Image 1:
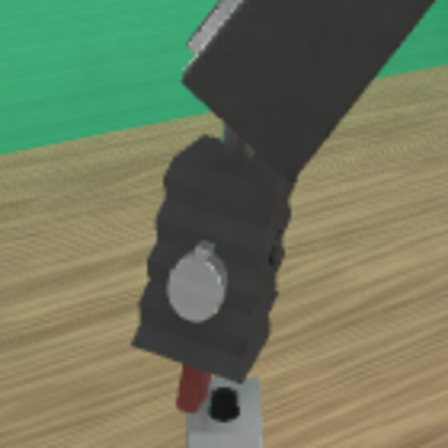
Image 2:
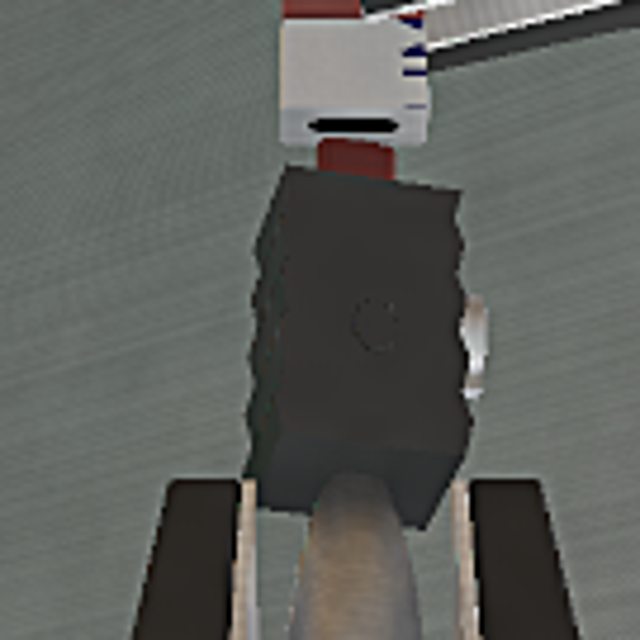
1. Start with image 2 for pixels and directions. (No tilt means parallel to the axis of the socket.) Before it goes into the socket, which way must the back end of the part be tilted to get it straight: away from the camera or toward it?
The back end must be tilted 12° away from the camera.

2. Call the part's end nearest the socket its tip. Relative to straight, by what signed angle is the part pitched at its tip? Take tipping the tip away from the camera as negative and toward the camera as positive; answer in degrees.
-12°

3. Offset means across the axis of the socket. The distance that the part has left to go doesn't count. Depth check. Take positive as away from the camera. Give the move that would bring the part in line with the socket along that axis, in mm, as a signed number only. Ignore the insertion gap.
-3.2

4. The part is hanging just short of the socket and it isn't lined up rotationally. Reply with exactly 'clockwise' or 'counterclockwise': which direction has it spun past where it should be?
clockwise

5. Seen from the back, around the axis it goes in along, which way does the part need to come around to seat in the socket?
Counterclockwise

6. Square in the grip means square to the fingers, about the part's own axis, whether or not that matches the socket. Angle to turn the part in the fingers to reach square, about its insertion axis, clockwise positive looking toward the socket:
-14°

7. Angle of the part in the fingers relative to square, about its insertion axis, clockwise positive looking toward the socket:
+14°

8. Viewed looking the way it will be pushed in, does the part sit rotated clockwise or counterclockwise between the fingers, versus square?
clockwise
